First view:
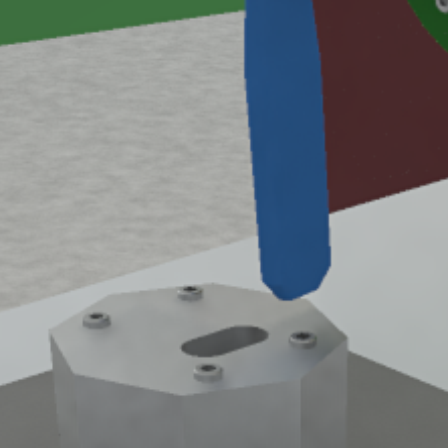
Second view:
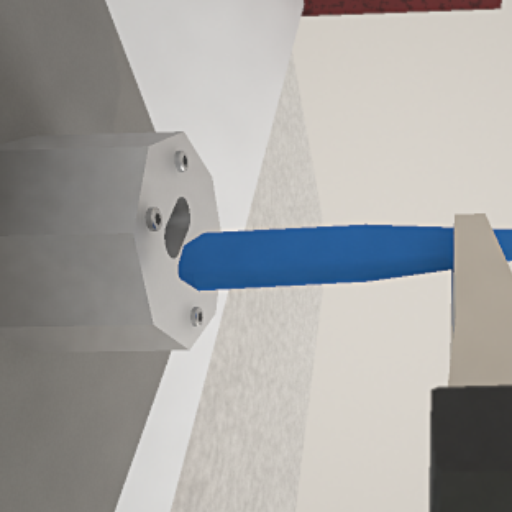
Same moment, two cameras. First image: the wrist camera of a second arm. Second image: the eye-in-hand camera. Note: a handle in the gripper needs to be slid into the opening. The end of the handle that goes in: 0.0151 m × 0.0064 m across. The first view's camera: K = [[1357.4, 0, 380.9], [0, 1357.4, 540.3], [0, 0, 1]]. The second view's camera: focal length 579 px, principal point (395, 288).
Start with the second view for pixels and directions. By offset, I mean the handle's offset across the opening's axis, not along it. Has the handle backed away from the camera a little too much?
No
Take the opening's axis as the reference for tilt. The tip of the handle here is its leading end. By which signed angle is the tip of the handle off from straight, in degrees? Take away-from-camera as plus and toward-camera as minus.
-4°
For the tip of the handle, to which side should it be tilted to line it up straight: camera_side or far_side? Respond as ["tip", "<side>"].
["tip", "far_side"]
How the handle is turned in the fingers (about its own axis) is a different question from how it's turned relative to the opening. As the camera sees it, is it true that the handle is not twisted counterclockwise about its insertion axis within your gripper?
Yes
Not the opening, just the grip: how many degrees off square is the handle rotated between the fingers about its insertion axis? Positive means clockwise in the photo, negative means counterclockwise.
4°
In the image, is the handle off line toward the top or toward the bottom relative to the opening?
Toward the bottom
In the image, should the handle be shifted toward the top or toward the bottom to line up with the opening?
Toward the top
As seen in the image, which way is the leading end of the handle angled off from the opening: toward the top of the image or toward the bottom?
bottom
